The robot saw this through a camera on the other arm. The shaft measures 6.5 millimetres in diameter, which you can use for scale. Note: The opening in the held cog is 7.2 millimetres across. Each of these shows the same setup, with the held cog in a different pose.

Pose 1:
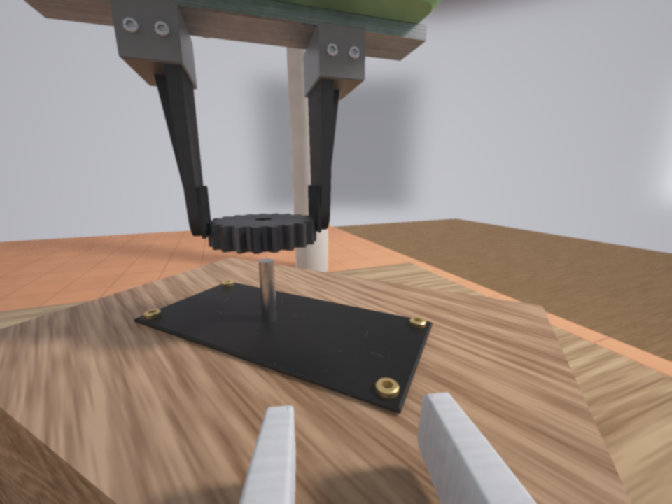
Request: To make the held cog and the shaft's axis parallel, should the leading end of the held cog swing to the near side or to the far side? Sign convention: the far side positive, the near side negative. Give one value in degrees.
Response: 0.0

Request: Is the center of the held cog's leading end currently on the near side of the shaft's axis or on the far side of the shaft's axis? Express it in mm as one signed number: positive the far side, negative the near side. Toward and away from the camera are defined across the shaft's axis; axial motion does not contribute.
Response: 0

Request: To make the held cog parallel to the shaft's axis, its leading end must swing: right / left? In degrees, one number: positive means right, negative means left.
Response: 0.0
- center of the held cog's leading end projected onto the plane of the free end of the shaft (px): (266, 260)

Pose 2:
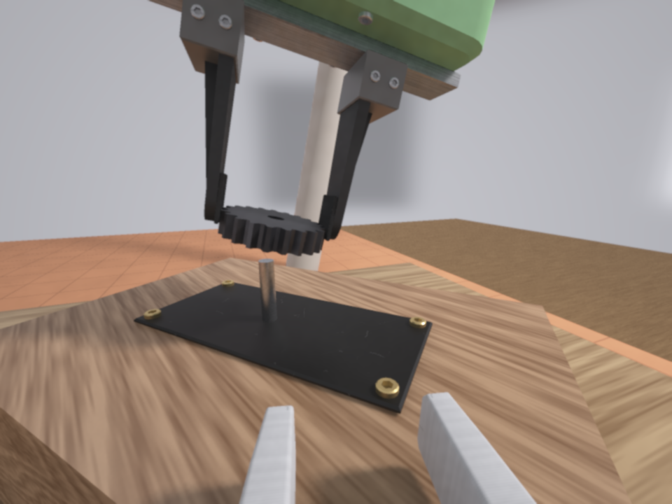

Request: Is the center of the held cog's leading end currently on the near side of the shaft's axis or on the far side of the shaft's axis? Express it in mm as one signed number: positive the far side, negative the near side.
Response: 1

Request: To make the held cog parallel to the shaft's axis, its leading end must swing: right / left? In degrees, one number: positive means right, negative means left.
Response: 12.9
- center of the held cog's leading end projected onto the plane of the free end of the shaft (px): (273, 259)

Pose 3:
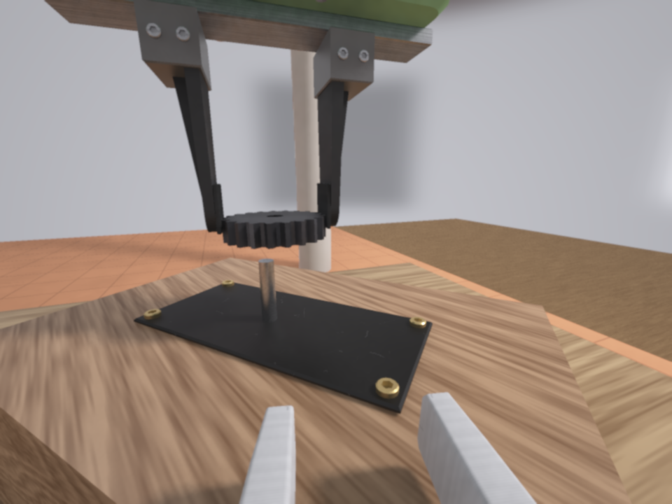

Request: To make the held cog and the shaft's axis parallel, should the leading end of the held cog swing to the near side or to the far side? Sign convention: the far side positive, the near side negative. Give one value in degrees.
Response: 0.0

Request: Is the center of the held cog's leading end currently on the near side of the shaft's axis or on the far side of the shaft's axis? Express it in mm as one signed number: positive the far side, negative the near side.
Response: 4

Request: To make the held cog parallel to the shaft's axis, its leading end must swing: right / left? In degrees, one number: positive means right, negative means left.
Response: -0.7
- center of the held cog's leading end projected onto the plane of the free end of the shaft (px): (277, 257)
